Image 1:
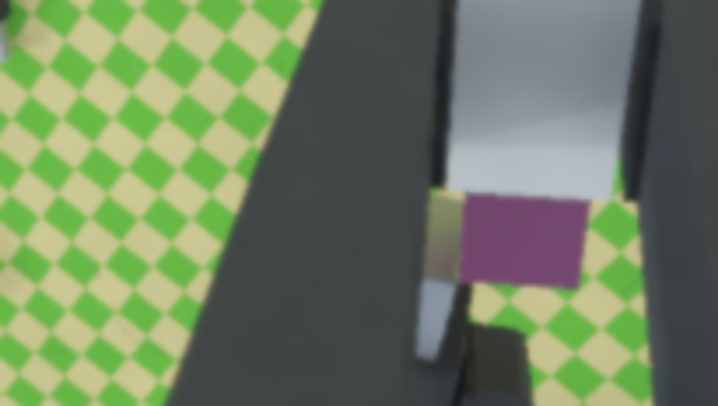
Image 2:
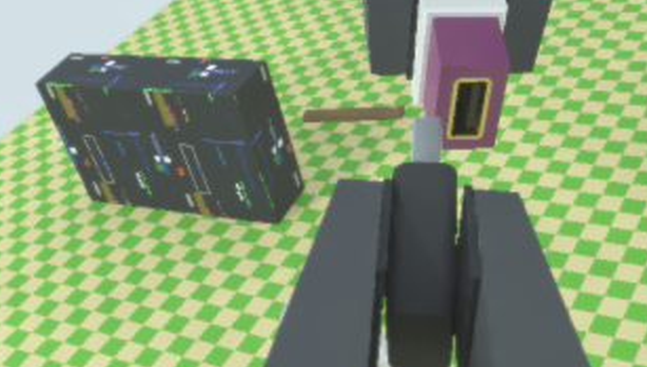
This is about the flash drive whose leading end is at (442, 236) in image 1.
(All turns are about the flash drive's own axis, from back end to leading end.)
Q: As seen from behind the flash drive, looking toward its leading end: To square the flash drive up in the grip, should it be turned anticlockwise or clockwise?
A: clockwise
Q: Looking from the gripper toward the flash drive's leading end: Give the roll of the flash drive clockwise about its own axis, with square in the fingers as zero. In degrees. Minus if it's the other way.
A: -5
